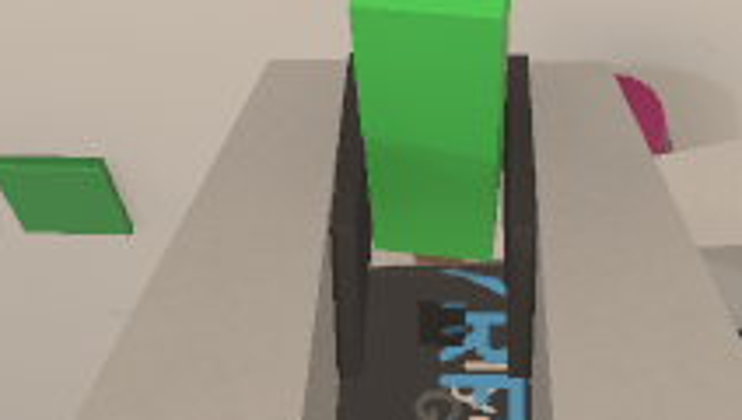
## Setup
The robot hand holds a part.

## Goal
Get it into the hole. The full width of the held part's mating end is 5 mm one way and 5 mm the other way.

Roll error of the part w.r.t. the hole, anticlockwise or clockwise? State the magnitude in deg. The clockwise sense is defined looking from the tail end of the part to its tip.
5 degrees clockwise

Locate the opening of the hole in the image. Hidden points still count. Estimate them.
[440, 323]

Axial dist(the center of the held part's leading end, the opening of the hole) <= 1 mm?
no

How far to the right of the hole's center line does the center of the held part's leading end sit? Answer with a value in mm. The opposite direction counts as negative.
0.2

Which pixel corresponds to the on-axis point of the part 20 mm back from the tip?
[438, 160]

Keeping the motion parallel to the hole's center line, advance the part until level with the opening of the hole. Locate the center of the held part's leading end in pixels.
[441, 296]

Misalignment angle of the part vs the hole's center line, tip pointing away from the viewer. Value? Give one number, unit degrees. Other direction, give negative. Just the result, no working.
4

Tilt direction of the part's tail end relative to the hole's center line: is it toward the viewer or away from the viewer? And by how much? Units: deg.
4 degrees toward

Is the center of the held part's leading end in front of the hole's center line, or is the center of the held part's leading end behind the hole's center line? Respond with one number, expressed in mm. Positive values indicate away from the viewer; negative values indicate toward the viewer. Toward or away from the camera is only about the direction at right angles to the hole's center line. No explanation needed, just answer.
3.4

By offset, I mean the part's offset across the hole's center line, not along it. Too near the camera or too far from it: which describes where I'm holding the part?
Too far from it.

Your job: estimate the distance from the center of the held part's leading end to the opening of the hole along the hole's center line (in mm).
10.8

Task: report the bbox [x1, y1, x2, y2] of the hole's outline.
[415, 301, 465, 346]

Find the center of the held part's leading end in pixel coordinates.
[441, 249]

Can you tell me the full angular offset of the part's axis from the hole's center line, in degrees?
4
